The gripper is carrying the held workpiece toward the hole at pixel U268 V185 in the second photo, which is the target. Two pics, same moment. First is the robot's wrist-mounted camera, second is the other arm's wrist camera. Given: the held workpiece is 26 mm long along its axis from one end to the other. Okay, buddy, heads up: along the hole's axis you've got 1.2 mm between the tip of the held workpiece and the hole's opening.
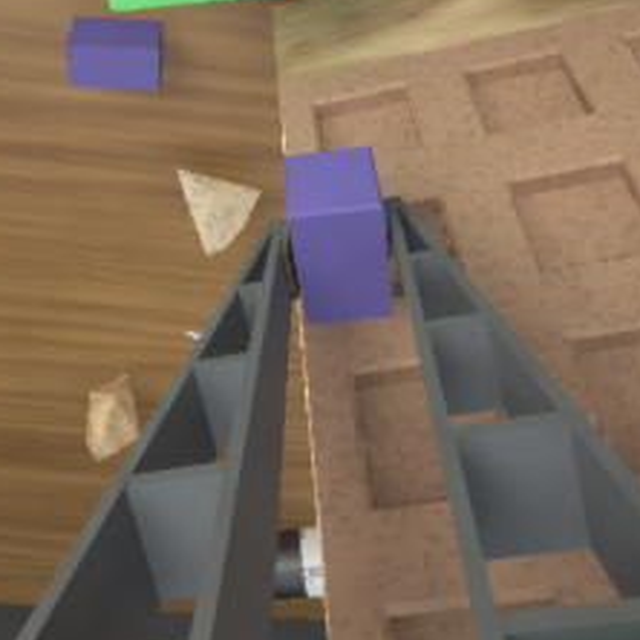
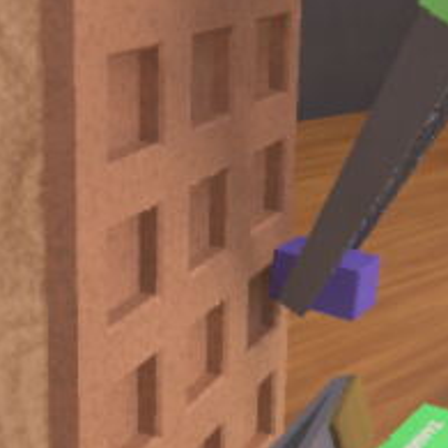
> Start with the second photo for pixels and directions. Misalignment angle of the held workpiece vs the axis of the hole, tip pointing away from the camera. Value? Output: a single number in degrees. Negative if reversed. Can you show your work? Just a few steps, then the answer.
Tip at (283, 265)
20 mm back along its center line: (346, 283)
If it were straight, that would be at (350, 276)
The difference has a component of 1.6 px towards the camera
At about 1.06 px/mm, that's 1.6 / 1.06 = 1.5 mm
Its rear end leans asin(1.5 / 20) = 4° that way, so its tip points away from the camera
Answer: 4
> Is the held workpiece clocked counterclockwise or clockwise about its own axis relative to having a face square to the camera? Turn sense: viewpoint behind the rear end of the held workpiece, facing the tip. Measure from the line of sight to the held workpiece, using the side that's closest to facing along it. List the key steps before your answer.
Across its tip, its midline runs from (281, 288) to (285, 243)
Square to the camera, that would run from (276, 289) to (289, 242)
So it's rolled about 23° counterclockwise
Answer: counterclockwise
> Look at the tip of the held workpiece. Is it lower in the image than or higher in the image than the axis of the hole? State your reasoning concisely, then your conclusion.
Tip at (283, 265), hole at (268, 185)
Gap along the axis ≈ 1.2 mm
Pushed straight in, it lands at (279, 265)
Its miss has a component of 76.9 px down in the image
Scale that way ≈ 3.65 px/mm
Offset = 76.9 / 3.65 = 21.1 mm
Answer: lower
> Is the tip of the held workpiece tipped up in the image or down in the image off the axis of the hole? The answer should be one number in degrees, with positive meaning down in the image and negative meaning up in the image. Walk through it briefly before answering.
Tip at (283, 265)
20 mm back along its center line: (346, 283)
If it were straight, that would be at (350, 276)
The difference has a component of 6.5 px down in the image
At about 3.63 px/mm, that's 6.5 / 3.63 = 1.8 mm
Its rear end leans asin(1.8 / 20) = 5° that way, so its tip points up in the image
Answer: -5
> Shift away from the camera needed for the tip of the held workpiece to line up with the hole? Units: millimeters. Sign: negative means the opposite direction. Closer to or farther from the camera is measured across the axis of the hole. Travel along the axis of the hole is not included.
-17.6
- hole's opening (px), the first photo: (430, 423)
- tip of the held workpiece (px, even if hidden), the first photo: (345, 289)
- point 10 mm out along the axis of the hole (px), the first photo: (421, 388)
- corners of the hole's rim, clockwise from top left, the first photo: (353, 372), (482, 350), (520, 483), (372, 503)
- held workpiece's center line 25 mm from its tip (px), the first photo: (331, 184)
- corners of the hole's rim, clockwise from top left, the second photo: (253, 156), (285, 140), (282, 212), (251, 233)
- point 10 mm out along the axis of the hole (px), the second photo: (303, 190)
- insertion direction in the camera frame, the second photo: [-0.97, -0.13, 0.22]
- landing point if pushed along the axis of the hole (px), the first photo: (346, 293)
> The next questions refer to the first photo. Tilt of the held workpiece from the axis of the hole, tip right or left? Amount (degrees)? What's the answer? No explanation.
left, 6 degrees
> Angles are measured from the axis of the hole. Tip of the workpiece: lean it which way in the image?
Right
